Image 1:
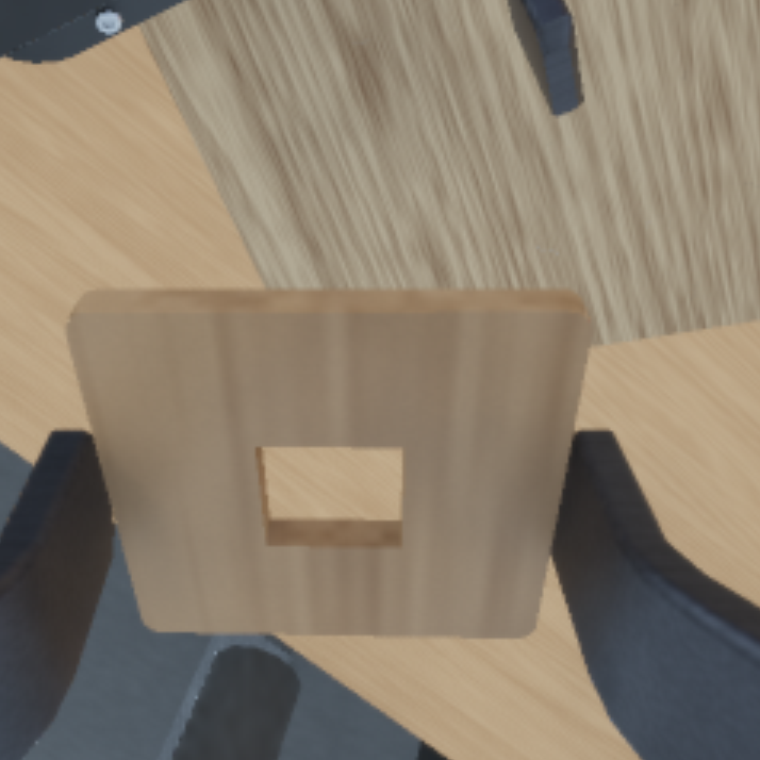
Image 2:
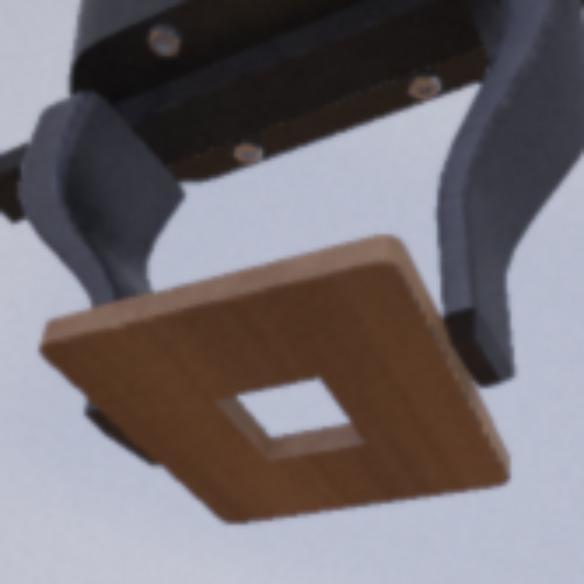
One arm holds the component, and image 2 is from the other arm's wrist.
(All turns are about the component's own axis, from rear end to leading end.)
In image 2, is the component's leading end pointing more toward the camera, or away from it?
toward

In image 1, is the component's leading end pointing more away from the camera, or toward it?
away
